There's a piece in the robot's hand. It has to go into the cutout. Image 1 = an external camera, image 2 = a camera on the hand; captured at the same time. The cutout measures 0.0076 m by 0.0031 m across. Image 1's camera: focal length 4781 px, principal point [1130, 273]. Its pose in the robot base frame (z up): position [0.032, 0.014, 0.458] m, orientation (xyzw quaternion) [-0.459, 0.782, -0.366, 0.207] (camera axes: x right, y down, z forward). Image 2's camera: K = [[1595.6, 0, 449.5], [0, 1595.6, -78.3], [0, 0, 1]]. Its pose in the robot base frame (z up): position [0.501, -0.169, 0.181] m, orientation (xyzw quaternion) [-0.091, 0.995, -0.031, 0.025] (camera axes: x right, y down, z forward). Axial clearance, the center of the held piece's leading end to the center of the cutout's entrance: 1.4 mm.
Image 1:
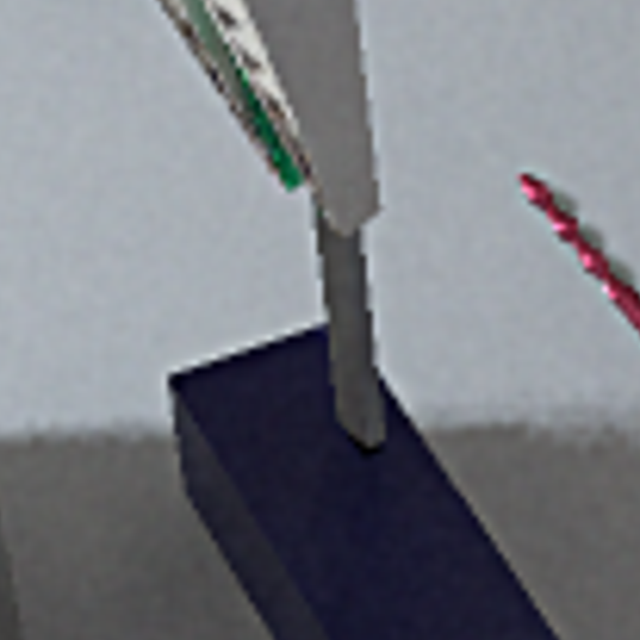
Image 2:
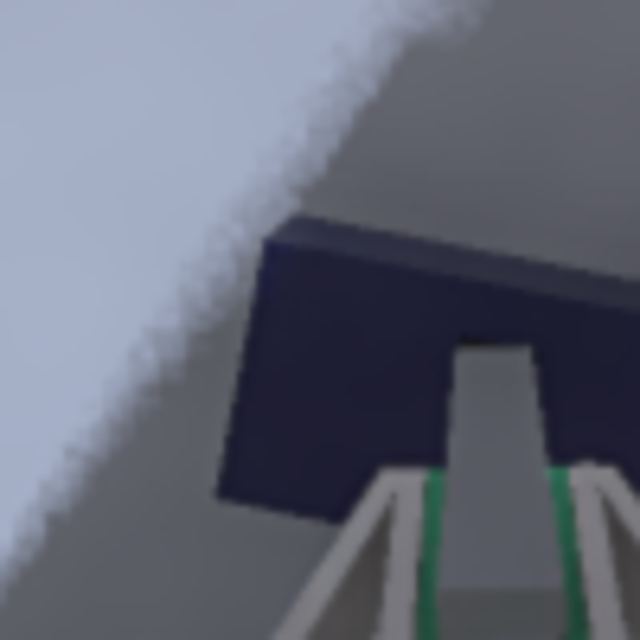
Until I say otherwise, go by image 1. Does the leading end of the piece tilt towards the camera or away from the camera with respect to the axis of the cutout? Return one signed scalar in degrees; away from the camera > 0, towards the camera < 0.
1
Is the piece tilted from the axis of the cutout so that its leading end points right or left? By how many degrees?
0°
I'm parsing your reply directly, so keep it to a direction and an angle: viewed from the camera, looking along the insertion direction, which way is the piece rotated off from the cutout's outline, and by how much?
counterclockwise 12°
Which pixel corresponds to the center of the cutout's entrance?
[363, 438]
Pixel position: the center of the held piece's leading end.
[361, 429]
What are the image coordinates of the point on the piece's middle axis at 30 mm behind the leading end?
[342, 263]
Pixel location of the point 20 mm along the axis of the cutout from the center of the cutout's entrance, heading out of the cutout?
[349, 326]
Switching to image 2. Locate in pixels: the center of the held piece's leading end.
[493, 362]
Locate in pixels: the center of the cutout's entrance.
[495, 359]
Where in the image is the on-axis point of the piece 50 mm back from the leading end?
[498, 523]
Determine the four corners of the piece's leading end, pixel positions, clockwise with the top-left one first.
[456, 348], [530, 347], [531, 375], [457, 377]
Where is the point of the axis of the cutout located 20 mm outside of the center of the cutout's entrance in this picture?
[491, 407]
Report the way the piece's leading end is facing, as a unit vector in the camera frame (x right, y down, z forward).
[0.02, 0.06, 1.00]
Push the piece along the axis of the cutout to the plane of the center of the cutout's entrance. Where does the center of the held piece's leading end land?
[494, 359]
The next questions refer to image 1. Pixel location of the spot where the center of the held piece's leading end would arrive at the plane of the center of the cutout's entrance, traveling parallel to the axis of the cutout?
[362, 437]
